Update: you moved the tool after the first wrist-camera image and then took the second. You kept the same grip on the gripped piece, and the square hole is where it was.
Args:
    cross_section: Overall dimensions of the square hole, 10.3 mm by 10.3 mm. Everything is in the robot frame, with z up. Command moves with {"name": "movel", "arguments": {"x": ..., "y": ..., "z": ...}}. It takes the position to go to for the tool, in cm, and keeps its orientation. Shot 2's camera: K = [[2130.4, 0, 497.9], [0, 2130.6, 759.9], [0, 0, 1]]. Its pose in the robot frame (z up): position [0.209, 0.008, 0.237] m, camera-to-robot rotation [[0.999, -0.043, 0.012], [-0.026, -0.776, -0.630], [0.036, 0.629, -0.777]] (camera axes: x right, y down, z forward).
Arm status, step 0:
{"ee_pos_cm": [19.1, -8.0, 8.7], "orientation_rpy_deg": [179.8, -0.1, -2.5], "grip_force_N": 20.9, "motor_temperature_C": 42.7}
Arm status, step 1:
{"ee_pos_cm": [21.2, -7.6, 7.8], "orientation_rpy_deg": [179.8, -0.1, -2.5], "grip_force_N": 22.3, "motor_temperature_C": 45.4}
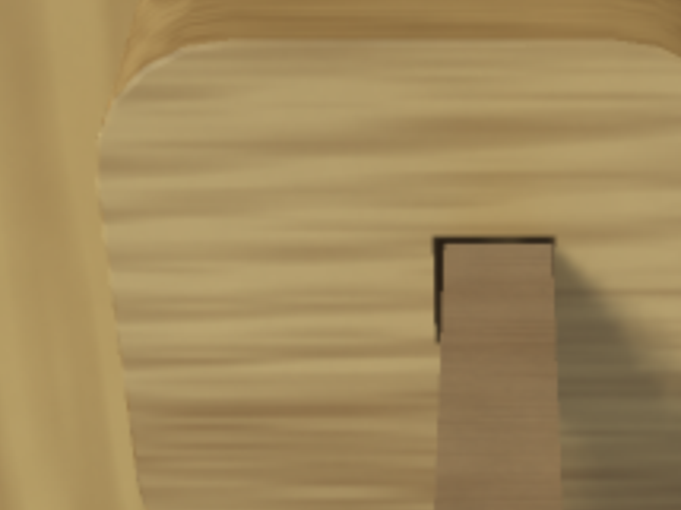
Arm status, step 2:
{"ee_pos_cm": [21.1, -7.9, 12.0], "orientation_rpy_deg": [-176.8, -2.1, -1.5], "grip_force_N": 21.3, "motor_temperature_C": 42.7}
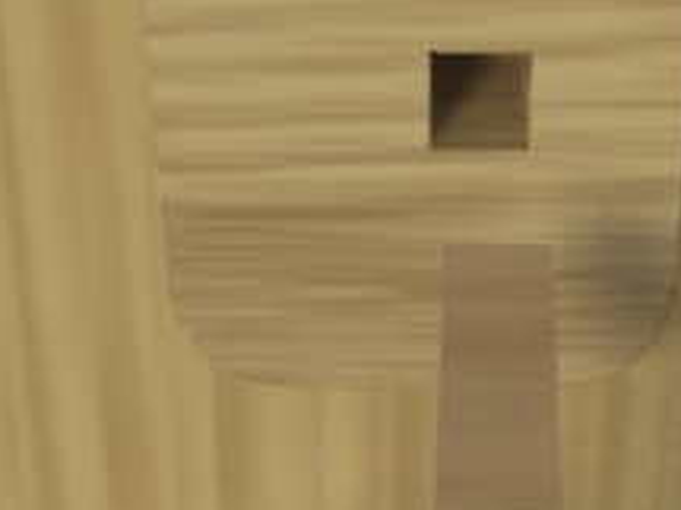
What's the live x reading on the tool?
21.1 cm
